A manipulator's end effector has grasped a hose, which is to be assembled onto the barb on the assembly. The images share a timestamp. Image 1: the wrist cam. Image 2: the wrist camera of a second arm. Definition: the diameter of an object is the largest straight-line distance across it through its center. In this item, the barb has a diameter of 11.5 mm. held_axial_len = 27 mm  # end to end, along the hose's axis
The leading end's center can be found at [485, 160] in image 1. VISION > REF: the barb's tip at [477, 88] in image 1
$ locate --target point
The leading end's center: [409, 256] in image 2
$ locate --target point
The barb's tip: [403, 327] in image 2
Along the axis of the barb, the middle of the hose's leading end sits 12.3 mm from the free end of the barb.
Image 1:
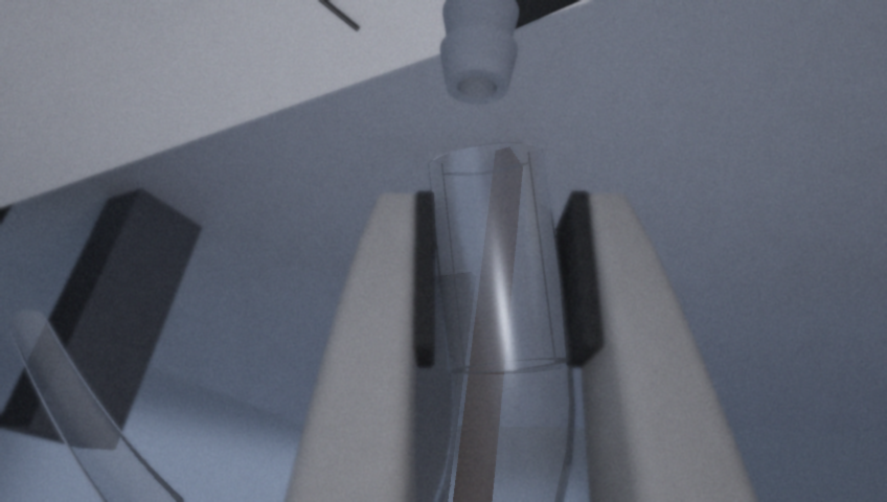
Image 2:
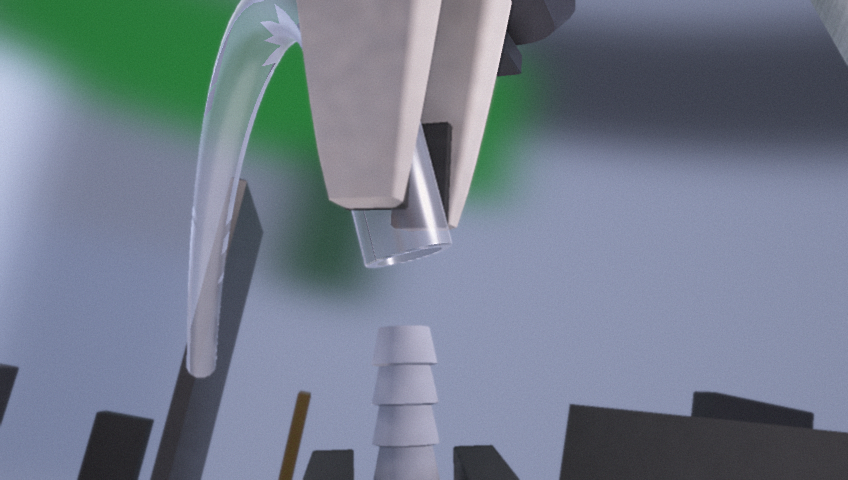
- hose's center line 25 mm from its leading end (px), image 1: [507, 348]
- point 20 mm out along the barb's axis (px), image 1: [471, 218]
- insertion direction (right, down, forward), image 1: [0.06, -0.95, 0.30]
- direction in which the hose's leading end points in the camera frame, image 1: [-0.11, -0.99, 0.12]
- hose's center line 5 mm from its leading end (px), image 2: [402, 229]
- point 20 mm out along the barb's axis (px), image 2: [401, 217]
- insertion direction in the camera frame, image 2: [0.02, 0.98, -0.22]
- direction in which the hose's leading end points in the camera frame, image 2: [0.25, 0.96, -0.13]
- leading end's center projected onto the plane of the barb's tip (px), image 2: [410, 326]
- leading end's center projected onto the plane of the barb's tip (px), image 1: [488, 80]

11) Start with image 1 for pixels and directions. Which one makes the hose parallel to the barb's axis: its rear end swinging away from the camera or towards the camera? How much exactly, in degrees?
towards, 11°

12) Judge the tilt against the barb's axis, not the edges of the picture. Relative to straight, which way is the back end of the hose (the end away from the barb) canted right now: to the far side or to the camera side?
Far side

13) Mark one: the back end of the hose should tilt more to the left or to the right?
left

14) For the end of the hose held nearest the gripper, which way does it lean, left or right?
right

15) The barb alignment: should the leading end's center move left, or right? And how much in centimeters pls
left, 0.15 cm

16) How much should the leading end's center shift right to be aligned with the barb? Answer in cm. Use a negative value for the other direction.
-0.15

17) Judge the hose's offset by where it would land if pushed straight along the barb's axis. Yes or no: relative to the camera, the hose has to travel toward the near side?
No

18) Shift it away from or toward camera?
Away

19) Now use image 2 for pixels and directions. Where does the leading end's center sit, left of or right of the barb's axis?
right

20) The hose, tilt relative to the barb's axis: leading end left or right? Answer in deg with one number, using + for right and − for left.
13

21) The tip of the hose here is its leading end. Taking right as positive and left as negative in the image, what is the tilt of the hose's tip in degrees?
13°
